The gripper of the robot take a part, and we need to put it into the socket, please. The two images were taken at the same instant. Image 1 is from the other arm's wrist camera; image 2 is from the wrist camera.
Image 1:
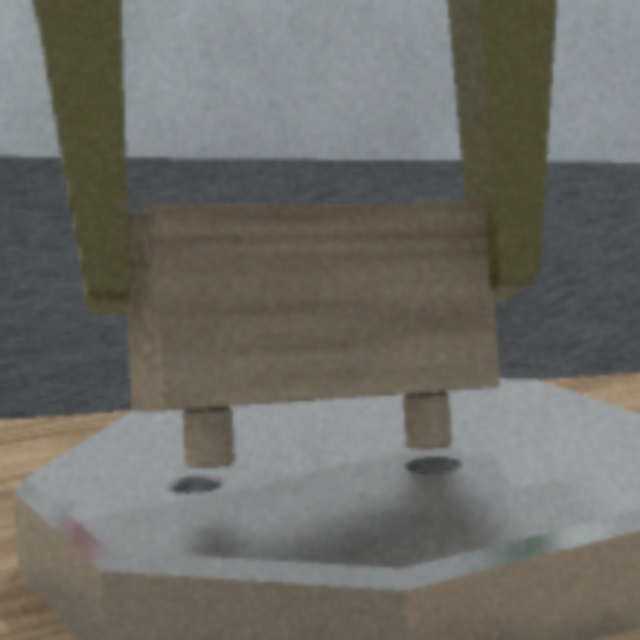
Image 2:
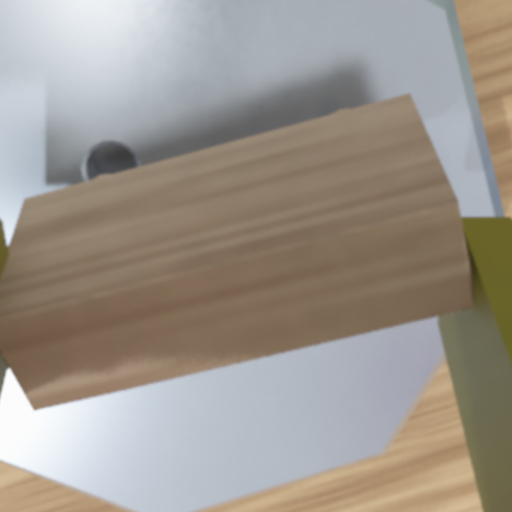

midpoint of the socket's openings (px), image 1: (315, 474)
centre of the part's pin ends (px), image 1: (323, 457)
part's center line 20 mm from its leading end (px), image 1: (315, 318)
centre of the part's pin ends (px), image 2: (225, 162)
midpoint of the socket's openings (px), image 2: (230, 176)
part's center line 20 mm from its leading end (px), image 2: (227, 237)
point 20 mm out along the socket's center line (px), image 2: (238, 217)
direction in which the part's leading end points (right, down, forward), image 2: [-0.02, -0.56, 0.83]
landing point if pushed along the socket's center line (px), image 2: (224, 156)
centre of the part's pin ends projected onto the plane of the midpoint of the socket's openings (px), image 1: (324, 480)
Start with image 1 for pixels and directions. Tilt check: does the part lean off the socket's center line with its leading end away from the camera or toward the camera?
toward
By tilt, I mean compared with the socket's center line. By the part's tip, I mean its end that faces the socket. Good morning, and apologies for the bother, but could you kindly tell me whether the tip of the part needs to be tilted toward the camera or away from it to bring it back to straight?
Away
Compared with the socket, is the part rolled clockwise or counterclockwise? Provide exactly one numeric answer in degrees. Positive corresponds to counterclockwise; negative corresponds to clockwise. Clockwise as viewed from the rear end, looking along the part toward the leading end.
+21
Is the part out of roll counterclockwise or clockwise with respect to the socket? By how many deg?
21° counterclockwise
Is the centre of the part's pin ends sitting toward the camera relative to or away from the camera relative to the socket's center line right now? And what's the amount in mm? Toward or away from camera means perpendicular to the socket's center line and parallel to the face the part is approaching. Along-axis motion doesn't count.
2.9 mm toward
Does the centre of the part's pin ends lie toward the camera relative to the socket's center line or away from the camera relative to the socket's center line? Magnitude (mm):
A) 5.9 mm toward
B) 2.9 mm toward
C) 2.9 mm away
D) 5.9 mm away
B
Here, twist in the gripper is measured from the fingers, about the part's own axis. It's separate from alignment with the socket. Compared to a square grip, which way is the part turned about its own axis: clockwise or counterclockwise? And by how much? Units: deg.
16° counterclockwise
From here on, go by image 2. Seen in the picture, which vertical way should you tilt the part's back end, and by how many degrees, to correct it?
Up, 14°
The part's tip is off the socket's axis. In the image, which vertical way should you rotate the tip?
Down
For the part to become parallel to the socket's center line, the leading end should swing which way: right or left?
left
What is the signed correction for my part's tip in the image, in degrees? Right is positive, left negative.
-2°
